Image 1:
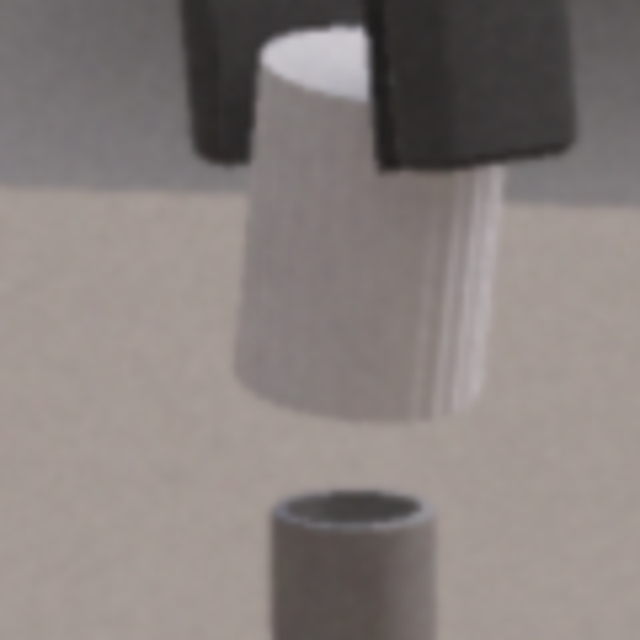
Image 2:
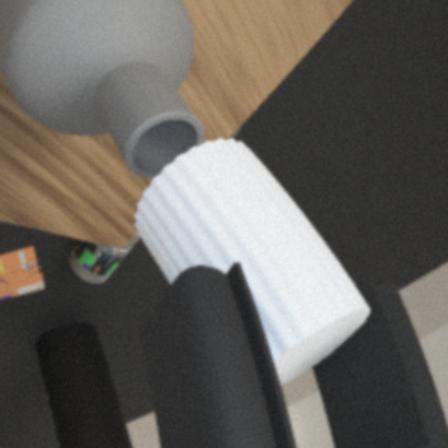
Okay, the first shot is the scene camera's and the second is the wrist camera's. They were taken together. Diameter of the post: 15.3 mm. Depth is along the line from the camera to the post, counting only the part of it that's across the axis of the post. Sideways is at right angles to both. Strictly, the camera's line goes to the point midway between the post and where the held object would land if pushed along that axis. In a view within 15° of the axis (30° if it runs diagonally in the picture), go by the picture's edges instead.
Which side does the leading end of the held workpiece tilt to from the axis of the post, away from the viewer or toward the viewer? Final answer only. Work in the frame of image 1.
Away
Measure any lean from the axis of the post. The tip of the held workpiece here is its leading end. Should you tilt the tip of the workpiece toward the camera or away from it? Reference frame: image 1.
toward
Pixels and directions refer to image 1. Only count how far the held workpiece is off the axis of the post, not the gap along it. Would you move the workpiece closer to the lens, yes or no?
Yes
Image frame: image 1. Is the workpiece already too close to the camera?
No
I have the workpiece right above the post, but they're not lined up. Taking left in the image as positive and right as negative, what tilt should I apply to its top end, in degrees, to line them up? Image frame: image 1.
6°
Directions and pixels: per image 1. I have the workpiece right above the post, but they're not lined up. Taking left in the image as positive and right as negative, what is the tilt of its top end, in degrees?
-6°
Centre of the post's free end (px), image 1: (353, 507)
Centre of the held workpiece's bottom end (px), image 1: (356, 380)
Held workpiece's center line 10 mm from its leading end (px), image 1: (367, 277)
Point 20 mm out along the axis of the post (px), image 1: (352, 294)
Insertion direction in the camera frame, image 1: [-0.02, 0.98, 0.21]
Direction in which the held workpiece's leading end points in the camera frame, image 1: [-0.13, 0.94, 0.31]
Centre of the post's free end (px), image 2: (165, 147)
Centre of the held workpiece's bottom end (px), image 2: (195, 194)
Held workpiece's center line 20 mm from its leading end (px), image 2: (267, 296)
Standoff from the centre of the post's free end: 1.19 cm
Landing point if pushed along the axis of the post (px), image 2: (165, 144)
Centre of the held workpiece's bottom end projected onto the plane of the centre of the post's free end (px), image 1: (357, 505)
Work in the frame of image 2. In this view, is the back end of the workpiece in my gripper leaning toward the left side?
No
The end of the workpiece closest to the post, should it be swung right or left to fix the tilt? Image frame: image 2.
It should be swung right.
